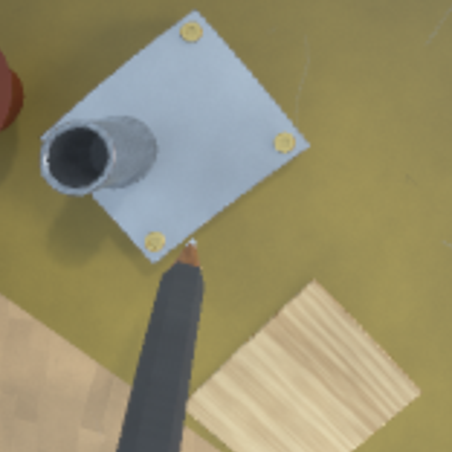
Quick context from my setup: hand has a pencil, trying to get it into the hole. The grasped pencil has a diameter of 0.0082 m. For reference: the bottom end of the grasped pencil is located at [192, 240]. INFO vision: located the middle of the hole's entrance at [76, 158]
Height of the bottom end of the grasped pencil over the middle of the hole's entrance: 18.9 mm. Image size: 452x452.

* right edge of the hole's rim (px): [107, 154]
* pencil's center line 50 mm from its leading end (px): [163, 374]
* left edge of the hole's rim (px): [46, 162]
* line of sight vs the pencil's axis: 23.8 deg
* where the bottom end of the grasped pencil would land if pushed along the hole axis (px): [201, 228]

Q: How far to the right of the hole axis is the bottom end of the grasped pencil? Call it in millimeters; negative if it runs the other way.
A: 28.2

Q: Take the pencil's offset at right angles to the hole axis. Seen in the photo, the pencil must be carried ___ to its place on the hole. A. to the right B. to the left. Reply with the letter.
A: B

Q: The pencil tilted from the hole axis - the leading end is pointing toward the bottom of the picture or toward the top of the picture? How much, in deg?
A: up, 14.6 deg

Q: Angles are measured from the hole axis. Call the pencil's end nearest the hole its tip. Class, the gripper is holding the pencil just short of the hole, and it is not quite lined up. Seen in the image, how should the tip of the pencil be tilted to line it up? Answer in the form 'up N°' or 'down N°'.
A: down 14.6°

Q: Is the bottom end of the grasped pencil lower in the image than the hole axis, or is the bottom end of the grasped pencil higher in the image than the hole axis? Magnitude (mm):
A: lower, 19.7 mm

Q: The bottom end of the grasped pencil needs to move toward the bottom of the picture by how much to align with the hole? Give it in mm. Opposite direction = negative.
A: -19.7
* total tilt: 14.6 deg
